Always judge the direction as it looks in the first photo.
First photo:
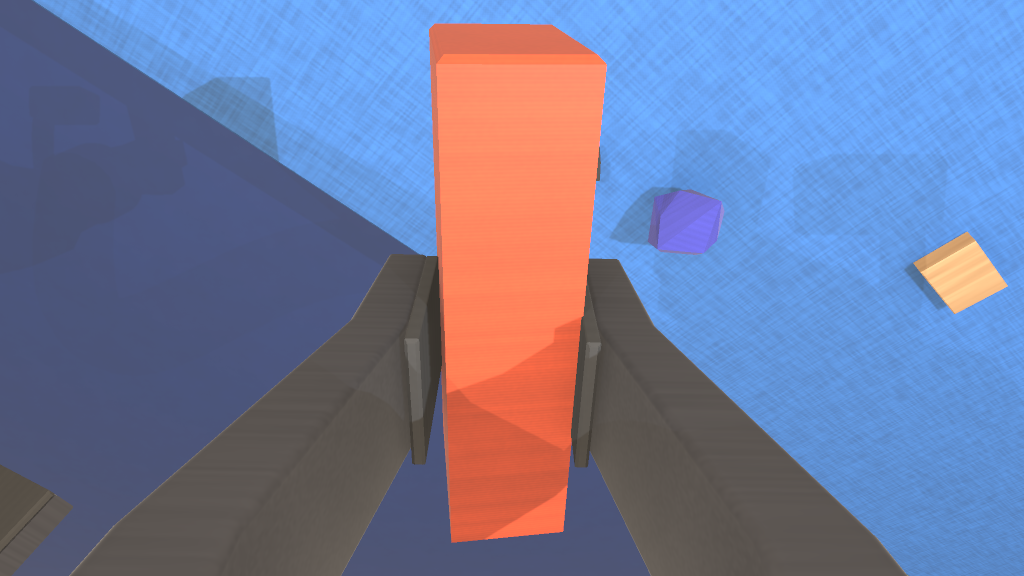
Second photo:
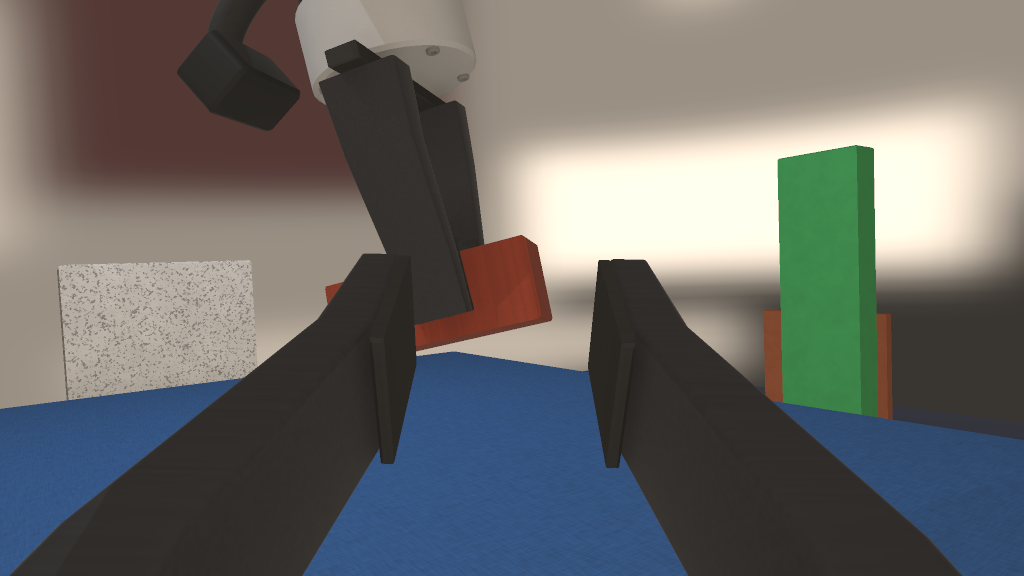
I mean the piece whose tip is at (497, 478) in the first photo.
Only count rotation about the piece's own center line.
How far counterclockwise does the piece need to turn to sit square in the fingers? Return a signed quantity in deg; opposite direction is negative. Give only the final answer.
-8
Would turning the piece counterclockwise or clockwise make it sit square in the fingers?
clockwise
